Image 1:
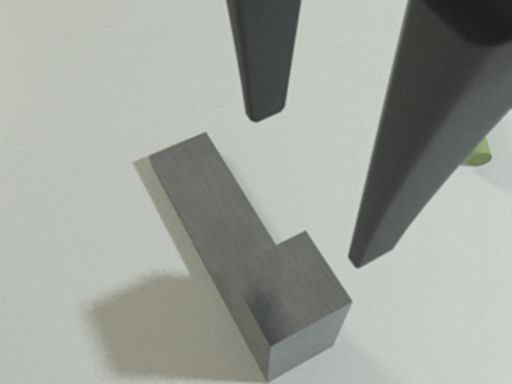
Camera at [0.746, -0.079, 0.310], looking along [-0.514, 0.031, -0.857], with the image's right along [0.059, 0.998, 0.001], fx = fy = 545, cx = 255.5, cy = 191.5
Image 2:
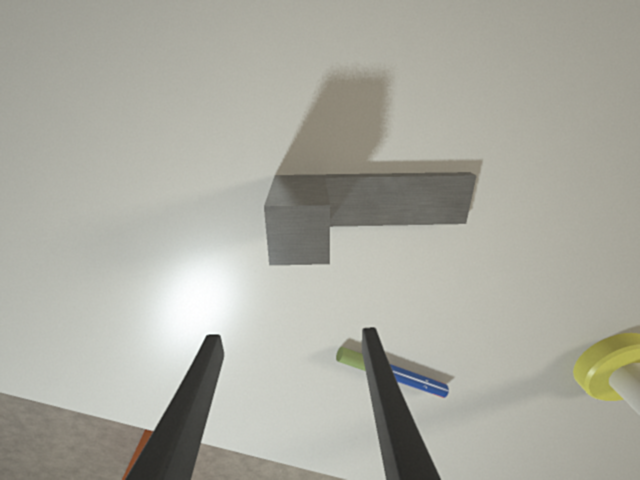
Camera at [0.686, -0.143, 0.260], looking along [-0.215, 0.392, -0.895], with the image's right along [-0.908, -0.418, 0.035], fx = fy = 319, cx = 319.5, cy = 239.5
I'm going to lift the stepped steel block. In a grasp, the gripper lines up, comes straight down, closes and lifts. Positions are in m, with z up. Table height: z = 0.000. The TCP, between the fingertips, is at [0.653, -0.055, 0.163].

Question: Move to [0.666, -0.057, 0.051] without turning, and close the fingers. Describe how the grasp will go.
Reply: A finger hits the stepped steel block on the way in.

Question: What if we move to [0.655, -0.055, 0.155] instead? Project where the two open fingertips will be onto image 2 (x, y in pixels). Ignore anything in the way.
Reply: [222, 329] and [355, 323]

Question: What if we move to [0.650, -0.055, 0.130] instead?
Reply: [245, 297] and [357, 292]
